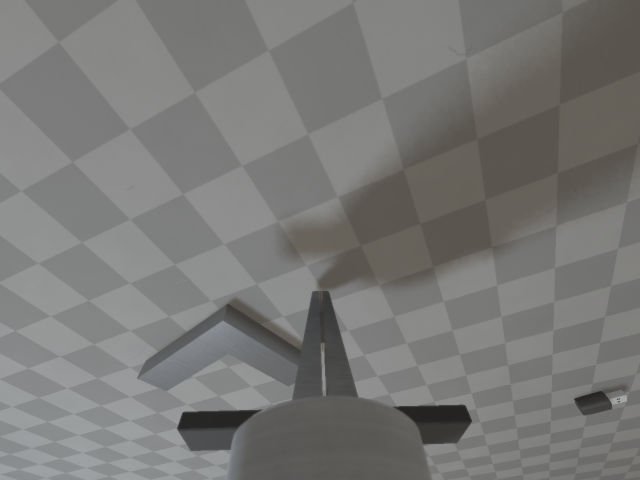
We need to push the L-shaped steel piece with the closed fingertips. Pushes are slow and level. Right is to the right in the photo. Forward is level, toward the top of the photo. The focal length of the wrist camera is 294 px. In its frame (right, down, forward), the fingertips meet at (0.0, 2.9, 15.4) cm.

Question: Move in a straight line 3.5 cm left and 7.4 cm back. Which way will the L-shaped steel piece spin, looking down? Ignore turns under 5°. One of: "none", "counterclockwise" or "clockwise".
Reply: clockwise

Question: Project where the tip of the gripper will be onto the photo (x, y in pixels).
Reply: (268, 373)

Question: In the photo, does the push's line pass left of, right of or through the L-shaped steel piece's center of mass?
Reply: Right of it

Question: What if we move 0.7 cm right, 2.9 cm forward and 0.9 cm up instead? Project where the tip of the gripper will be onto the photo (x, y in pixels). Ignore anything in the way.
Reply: (337, 263)

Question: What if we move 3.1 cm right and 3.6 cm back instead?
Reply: (372, 336)
